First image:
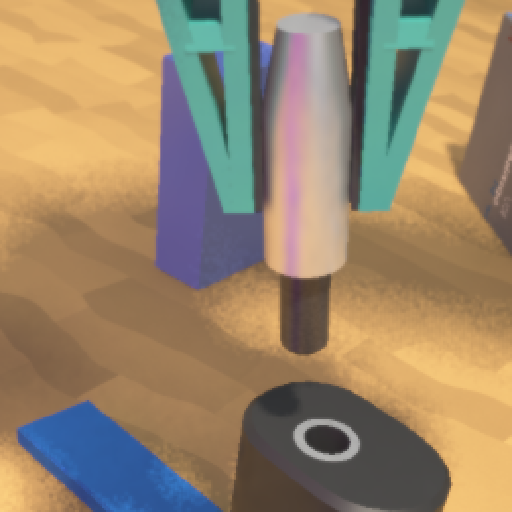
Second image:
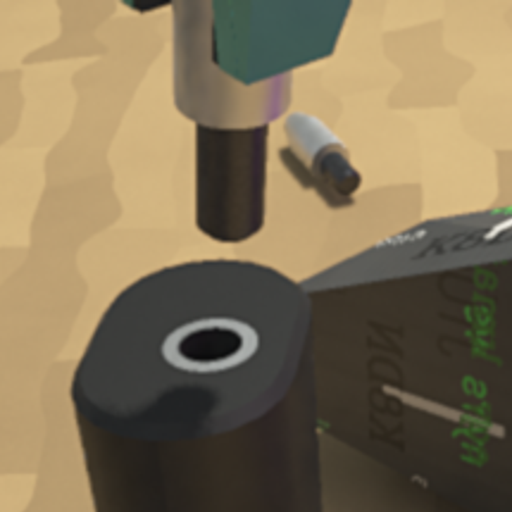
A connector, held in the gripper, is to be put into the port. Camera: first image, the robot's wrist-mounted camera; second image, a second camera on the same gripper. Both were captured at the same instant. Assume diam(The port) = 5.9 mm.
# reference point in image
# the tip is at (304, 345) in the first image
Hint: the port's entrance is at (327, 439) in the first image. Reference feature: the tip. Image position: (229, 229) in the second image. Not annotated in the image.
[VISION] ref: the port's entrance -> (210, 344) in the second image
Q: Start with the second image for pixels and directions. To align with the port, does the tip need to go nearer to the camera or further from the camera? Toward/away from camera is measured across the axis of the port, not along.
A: Further

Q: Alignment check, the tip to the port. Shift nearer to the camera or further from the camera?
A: Further
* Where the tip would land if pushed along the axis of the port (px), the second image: (243, 367)
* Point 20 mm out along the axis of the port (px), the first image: (359, 294)

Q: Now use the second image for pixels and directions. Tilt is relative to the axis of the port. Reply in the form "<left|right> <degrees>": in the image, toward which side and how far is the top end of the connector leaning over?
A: right 6

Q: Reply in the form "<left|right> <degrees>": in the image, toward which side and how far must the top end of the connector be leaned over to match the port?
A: left 6
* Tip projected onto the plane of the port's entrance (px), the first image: (287, 435)
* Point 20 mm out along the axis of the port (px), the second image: (184, 125)
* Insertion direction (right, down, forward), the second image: [0.12, 0.74, 0.66]
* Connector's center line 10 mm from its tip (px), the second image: (232, 111)

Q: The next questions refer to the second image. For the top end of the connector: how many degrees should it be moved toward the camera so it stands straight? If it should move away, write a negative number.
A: -6°

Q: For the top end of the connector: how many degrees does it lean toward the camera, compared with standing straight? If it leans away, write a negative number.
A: +6°
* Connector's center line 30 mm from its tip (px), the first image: (307, 57)

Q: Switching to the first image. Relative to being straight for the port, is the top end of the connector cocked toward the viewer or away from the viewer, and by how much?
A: Toward the viewer, 3°

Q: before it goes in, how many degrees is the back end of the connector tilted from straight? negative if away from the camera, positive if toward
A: +3°
